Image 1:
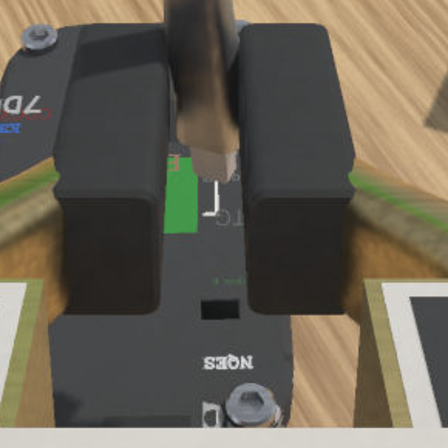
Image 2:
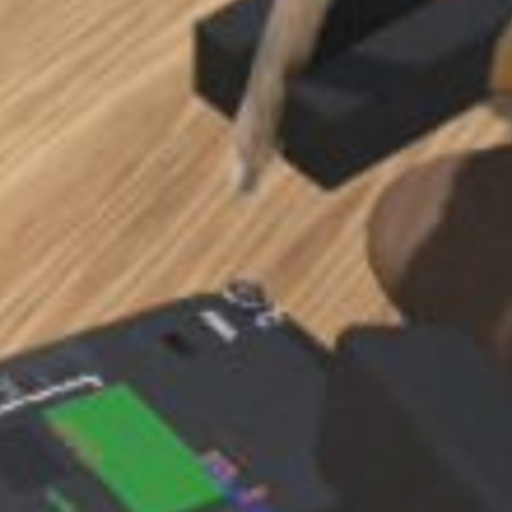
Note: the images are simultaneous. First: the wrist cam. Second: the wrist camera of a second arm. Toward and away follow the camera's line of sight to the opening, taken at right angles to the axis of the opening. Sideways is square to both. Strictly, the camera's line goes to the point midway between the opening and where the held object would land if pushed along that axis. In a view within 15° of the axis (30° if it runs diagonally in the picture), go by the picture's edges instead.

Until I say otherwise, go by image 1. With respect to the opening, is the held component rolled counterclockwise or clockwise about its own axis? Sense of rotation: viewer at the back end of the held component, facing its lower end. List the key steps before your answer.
Across its lower end, its midline runs from (200, 170) to (229, 178)
Matched to the opening, that would run from (198, 174) to (231, 173)
So it's rolled about 24° clockwise
Answer: clockwise
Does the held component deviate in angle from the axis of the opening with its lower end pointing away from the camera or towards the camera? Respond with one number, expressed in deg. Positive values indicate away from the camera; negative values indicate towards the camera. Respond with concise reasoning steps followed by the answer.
If it were straight, the held component would be seen about 41° from end-on
It's seen about 45° from end-on
Its back end leans 45 - 41 = 4° away from the camera, so its lower end points towards the camera
Answer: -4
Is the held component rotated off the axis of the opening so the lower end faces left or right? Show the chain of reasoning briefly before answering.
Lower end at (215, 174)
20 mm back along its center line: (200, 32)
If it were straight, that would be at (210, 40)
The difference has a component of 9.7 px left
At about 10.08 px/mm, that's 9.7 / 10.08 = 1.0 mm
Its back end leans asin(1.0 / 20) = 3° that way, so its lower end points right
Answer: right
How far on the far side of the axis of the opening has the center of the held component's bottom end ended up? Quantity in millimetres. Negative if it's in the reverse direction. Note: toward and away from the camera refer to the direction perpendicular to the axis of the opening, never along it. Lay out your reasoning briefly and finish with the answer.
Image 1: lower end at (215, 174), opening at (219, 309)
Image 2: lower end at (239, 184), opening at (180, 343)
Let g be the gap along the axis, d the offset away from image 1's camera, and s the offset to the right in image 1
s ≈ -0.1 mm
In image 1 it looks 14.6 mm out along the axis: 0.57 g + 0.82 d = 14.6
In image 2 it looks 21.6 mm out along the axis: 0.78 g - 0.5 d + 0.39 s = 21.6
Solving: g = 27.1 mm, d = -1.0 mm
Answer: -1.0
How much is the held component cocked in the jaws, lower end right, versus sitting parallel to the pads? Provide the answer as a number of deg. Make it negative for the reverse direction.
4
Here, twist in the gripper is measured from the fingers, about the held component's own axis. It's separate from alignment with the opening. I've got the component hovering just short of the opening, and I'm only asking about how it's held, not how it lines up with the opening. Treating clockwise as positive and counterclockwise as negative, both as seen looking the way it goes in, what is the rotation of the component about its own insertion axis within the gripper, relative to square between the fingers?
25°
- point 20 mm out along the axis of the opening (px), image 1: (216, 207)
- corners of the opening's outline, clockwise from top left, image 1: (200, 300), (238, 299), (239, 318), (200, 318)
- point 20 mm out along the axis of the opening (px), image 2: (218, 230)
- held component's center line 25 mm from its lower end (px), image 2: (295, 20)
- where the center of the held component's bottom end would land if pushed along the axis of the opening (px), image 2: (186, 342)
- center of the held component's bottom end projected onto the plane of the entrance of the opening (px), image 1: (219, 316)
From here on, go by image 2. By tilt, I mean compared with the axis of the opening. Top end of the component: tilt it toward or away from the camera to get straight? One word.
away
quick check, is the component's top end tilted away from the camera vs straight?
no
